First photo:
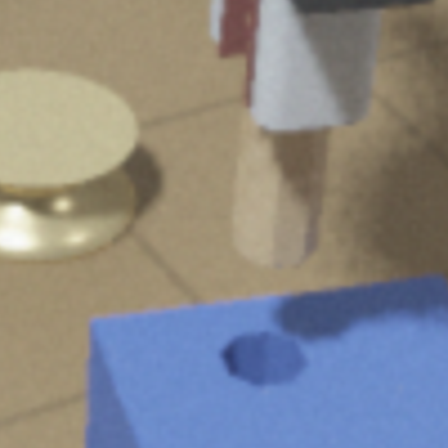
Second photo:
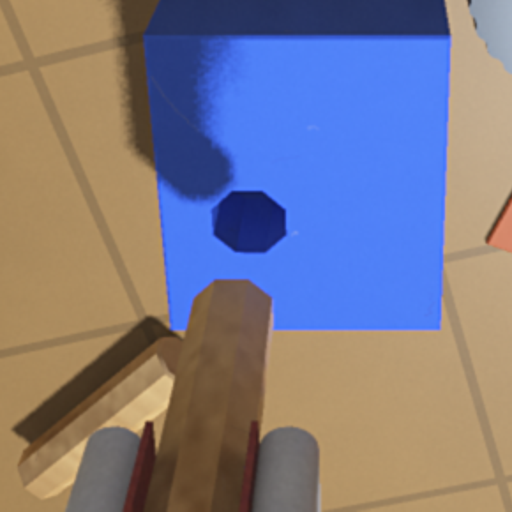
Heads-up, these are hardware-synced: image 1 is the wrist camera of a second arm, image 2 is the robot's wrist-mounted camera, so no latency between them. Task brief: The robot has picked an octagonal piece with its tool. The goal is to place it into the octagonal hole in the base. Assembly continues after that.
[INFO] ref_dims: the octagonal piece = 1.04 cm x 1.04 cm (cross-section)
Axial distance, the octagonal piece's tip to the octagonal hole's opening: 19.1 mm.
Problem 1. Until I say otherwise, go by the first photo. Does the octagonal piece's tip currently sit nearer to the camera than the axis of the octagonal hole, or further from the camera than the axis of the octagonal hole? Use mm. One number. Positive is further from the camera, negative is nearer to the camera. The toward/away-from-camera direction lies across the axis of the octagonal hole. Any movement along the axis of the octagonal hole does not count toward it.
0.0
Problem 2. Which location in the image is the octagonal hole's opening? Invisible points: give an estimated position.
(264, 358)
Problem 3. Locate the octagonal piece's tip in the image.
(274, 245)
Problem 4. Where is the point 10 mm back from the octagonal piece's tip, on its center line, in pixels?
(280, 183)
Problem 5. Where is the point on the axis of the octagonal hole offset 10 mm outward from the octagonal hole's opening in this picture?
(269, 300)
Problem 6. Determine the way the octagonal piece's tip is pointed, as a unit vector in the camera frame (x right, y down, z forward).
[-0.12, 0.77, 0.63]
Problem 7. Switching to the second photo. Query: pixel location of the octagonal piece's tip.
(234, 307)
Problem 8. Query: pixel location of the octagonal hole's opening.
(249, 222)
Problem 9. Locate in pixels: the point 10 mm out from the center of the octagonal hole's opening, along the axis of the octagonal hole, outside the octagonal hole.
(241, 264)
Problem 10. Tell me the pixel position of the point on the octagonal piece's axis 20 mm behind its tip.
(213, 423)
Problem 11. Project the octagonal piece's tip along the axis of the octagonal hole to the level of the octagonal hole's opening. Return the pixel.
(249, 222)
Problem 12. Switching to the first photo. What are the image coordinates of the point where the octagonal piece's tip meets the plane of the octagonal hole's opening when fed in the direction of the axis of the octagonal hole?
(264, 359)
